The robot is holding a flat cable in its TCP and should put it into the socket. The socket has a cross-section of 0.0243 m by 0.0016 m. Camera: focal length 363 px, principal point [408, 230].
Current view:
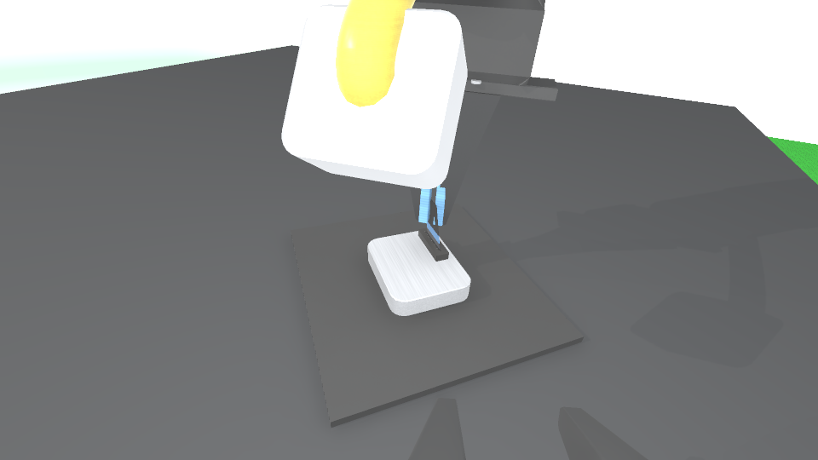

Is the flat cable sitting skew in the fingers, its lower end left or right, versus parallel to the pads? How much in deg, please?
Right, 9 degrees

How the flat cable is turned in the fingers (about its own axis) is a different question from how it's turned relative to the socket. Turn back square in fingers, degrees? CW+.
+32°

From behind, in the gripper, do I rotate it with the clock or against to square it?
with

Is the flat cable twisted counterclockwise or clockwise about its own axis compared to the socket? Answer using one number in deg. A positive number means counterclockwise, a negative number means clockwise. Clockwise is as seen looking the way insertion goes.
-4

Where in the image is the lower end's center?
[433, 240]

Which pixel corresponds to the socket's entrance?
[433, 240]

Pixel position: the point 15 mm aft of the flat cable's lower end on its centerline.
[431, 221]

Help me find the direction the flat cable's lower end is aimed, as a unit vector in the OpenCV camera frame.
[0.10, 0.85, 0.52]

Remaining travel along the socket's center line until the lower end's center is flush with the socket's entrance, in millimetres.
2 mm

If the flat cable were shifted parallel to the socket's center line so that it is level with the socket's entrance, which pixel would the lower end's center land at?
[433, 242]
